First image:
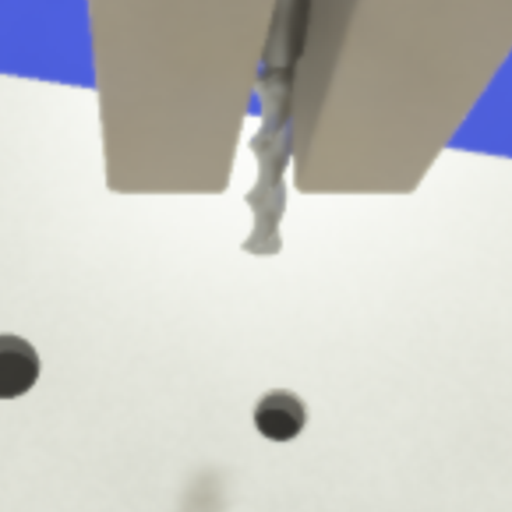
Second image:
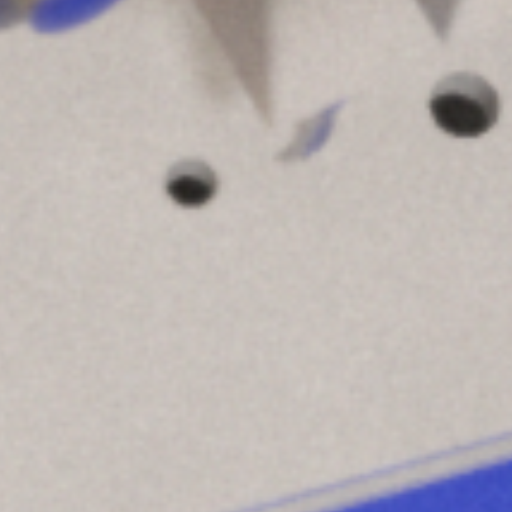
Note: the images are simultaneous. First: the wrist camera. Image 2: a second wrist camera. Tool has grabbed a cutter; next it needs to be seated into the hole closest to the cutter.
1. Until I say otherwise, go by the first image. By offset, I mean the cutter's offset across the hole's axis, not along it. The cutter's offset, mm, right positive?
-4.9 mm
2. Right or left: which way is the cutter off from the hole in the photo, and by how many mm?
Left, 4.9 mm
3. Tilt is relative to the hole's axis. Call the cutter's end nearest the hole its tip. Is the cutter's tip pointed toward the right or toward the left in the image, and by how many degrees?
Toward the right, 3°
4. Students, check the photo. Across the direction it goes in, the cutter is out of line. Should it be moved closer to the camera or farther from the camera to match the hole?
Closer
